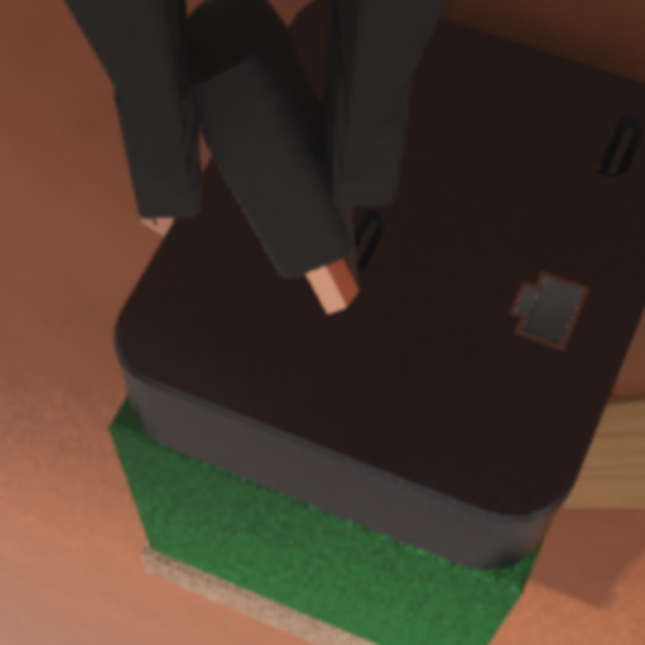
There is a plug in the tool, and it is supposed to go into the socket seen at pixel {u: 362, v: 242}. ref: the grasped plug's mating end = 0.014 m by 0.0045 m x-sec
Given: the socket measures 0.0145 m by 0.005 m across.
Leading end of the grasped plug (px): [341, 273]
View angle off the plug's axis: 52 deg
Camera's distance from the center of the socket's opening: 18.3 cm
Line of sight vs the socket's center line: 40 deg
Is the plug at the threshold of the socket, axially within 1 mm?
No
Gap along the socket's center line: 30 mm
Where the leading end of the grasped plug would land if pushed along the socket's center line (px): [332, 393]
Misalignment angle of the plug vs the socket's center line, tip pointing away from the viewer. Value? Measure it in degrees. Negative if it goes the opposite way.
-9
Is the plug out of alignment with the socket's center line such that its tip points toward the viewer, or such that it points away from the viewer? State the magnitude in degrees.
Toward, 9 deg
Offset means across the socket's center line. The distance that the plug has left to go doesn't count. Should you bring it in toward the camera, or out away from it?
Out away from it
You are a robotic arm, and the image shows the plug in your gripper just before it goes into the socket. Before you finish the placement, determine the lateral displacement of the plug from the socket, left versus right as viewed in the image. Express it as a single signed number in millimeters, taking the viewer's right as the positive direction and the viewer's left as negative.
-3 mm
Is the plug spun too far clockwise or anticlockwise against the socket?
anticlockwise
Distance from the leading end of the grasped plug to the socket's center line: 31 mm
